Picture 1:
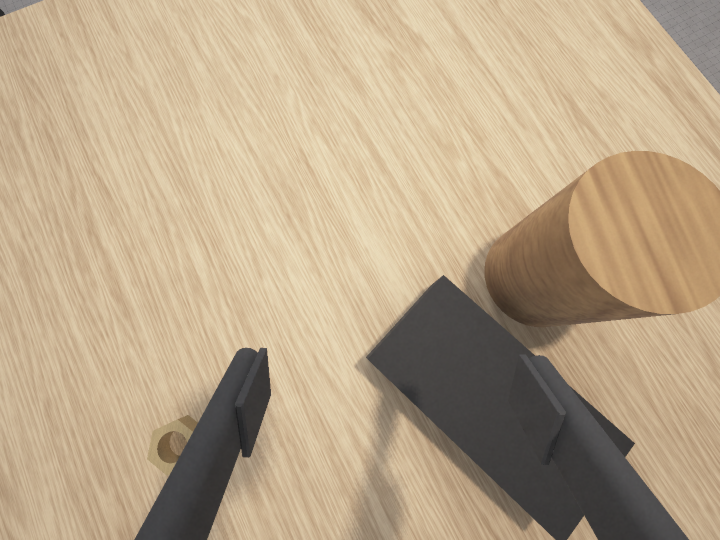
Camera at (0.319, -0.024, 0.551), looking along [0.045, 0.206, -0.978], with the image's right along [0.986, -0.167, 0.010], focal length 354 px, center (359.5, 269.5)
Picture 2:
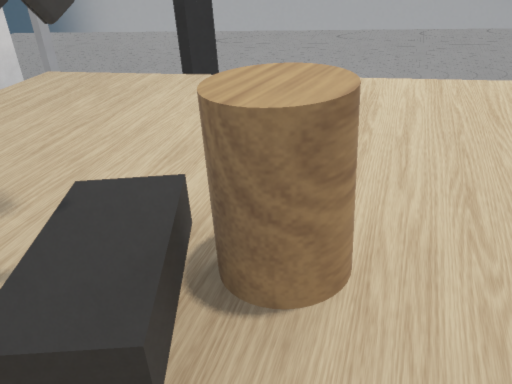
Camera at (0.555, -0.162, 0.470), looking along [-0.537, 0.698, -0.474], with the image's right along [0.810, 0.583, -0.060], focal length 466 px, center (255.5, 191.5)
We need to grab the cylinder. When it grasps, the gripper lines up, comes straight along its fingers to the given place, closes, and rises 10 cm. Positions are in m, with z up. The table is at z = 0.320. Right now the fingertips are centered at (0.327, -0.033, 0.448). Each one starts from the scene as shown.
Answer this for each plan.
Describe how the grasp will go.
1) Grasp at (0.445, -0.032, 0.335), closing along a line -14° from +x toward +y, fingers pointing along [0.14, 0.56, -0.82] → A finger hits the plastic block on the way in.
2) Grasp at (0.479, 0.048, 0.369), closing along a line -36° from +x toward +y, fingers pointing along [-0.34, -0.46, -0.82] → The fingers miss it, and close on air.
